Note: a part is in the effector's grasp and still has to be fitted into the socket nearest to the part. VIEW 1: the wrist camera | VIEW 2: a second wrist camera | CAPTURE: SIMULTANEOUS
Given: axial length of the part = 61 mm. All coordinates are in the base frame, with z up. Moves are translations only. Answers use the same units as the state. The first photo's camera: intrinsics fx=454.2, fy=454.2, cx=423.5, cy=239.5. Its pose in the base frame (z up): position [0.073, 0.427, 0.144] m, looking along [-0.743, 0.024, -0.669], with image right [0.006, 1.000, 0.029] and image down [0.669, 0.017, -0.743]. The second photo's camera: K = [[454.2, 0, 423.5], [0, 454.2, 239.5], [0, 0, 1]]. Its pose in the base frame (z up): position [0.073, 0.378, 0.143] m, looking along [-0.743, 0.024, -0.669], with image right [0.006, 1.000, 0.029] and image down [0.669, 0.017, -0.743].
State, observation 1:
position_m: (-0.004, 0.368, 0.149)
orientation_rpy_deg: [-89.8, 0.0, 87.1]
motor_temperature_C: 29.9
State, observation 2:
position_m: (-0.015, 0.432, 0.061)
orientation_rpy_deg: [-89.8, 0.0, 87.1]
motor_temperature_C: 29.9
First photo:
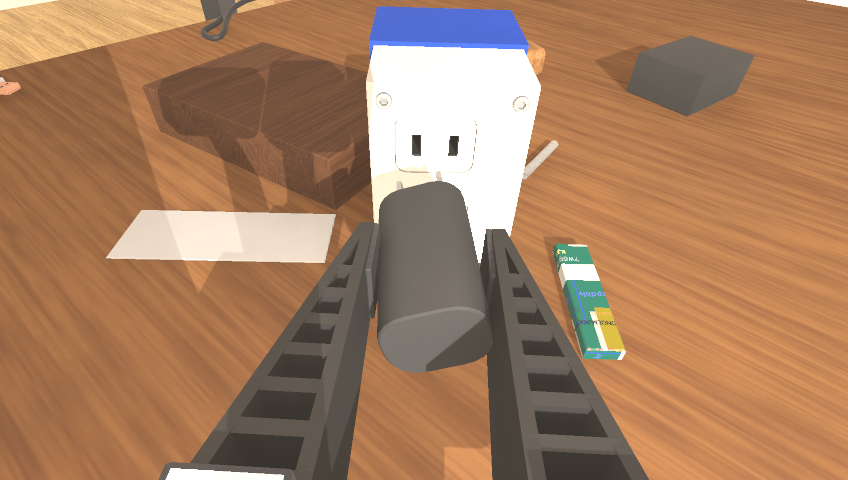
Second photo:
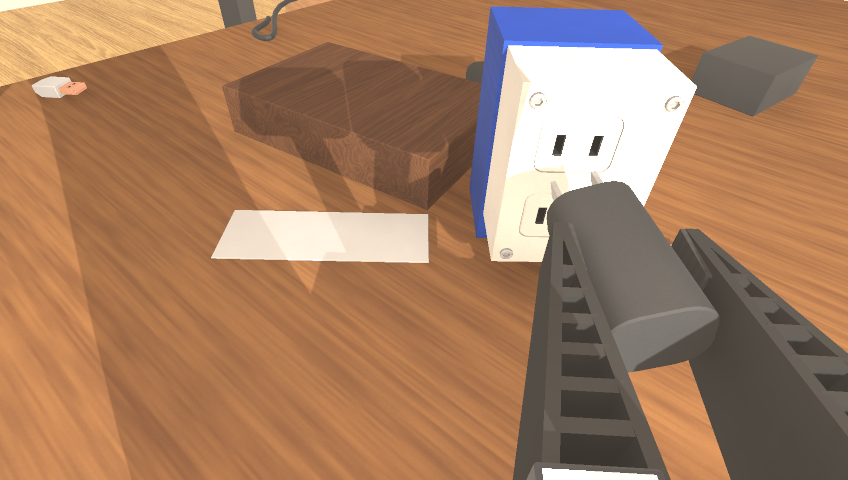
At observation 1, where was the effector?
(-0.004, 0.368, 0.149)
